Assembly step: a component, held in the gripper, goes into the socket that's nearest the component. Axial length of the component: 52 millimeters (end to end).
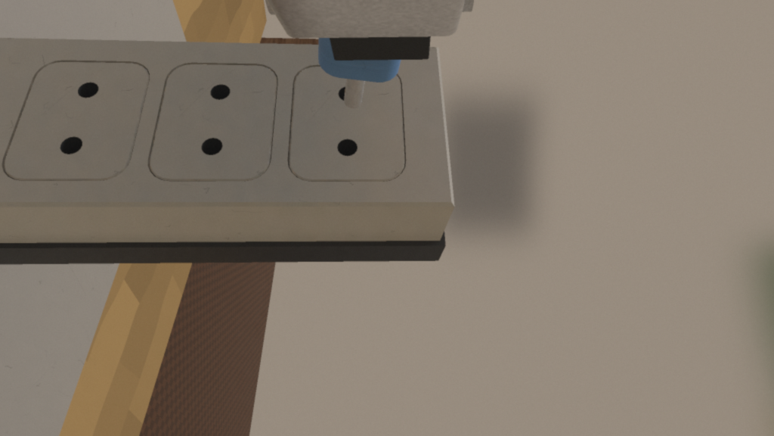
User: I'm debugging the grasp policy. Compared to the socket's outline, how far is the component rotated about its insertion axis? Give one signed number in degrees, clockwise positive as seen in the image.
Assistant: 2.6°
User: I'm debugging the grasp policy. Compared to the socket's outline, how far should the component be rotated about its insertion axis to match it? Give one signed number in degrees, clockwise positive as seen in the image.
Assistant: -2.6°
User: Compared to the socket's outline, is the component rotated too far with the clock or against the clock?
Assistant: with
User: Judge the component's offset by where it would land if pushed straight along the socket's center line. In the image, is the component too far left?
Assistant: No
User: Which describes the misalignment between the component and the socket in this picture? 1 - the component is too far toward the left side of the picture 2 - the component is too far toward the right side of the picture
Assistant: 2
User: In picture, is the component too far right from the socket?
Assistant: Yes
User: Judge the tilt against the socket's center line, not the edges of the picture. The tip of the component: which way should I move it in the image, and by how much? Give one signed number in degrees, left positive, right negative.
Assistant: -5.6°
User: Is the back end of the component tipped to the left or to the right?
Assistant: right
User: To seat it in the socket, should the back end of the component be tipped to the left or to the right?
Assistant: left
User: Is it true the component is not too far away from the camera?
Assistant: No
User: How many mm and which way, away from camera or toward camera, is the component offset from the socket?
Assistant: 2.4 mm away from the camera.
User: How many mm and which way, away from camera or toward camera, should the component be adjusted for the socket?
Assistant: 2.4 mm toward the camera.
